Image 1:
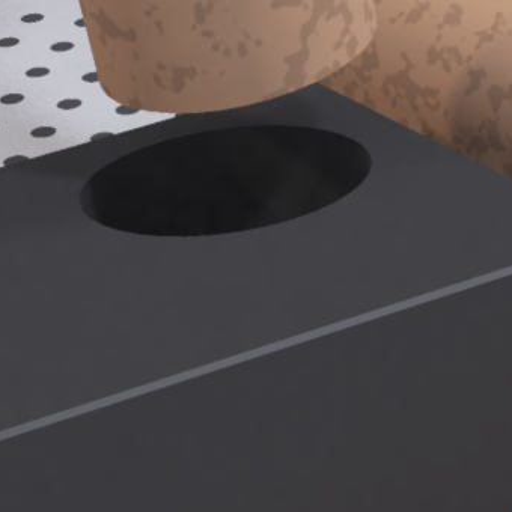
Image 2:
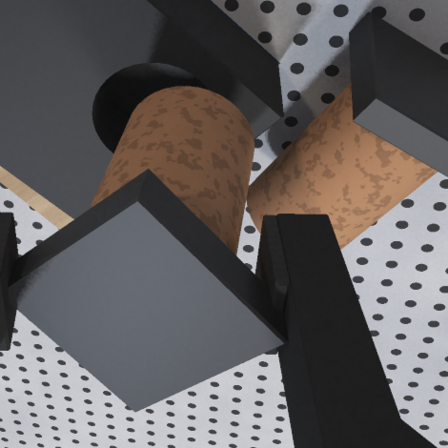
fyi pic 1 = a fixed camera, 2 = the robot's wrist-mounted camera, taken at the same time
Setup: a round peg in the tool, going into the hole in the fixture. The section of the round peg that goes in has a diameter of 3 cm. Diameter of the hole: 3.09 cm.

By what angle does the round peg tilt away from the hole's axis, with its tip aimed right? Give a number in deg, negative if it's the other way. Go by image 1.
+4.7
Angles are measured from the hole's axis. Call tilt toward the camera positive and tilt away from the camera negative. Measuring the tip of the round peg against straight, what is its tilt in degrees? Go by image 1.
-5.4°
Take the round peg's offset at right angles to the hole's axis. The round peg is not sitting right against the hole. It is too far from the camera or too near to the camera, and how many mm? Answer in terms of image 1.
Too far from the camera, by 8.5 mm.
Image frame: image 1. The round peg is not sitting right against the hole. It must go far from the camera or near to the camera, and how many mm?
Near to the camera, by 8.5 mm.
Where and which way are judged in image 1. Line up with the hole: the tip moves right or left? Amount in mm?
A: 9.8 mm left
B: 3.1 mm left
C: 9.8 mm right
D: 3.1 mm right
B
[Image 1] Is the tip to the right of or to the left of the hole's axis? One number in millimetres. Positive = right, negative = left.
+3.1
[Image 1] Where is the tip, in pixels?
(236, 47)
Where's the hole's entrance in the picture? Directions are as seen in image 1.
(224, 178)
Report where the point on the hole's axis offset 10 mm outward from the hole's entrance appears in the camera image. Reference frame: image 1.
(211, 87)
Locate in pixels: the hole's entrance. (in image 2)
(154, 118)
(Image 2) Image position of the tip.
(189, 143)
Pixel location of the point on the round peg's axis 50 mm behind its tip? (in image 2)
(143, 292)
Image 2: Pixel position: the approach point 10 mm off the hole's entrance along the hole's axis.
(150, 141)
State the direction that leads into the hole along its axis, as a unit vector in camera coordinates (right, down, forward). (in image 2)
[0.11, -0.57, 0.81]
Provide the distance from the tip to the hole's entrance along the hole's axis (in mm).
11.2 mm
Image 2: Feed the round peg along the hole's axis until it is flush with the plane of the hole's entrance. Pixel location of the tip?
(191, 117)
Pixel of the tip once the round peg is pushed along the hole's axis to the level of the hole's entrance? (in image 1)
(249, 146)
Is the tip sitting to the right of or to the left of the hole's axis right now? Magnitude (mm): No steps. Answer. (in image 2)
right, 8.9 mm
